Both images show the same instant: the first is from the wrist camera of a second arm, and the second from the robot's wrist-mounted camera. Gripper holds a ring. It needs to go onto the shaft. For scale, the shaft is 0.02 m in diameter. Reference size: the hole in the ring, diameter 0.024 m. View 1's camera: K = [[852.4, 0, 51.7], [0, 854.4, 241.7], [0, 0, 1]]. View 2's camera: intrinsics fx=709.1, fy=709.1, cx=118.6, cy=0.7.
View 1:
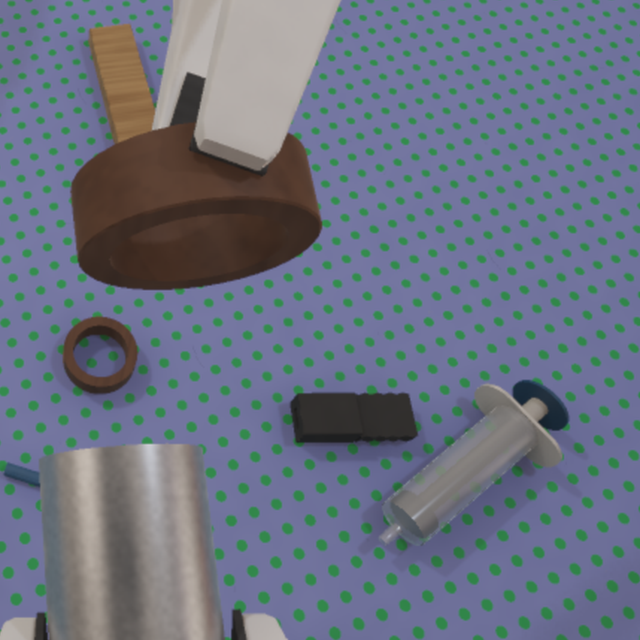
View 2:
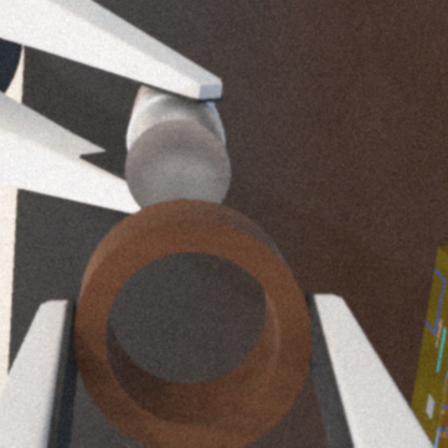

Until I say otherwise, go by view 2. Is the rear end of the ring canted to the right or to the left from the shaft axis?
Right
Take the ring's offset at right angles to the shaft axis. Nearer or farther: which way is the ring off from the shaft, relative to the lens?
Farther
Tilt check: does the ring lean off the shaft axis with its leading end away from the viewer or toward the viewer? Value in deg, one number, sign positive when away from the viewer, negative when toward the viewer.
1
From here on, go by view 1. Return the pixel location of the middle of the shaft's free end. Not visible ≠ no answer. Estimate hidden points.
(120, 454)
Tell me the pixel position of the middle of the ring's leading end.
(198, 250)
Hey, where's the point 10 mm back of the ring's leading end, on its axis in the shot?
(187, 183)
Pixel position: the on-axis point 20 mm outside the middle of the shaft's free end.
(106, 297)
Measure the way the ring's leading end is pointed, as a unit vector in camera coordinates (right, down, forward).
[0.09, 0.92, -0.37]
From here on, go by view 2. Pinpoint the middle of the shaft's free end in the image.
(177, 172)
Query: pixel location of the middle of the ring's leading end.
(187, 305)
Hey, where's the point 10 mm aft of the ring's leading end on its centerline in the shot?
(192, 336)
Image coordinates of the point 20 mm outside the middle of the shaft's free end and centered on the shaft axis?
(179, 205)
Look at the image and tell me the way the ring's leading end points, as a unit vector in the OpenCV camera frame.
[0.03, -0.01, 1.00]
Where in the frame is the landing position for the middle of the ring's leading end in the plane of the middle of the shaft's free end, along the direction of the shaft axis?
(183, 241)
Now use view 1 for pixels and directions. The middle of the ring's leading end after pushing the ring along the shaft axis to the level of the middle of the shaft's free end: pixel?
(223, 449)
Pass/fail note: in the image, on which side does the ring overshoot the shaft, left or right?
Right
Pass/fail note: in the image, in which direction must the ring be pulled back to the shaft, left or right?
Left
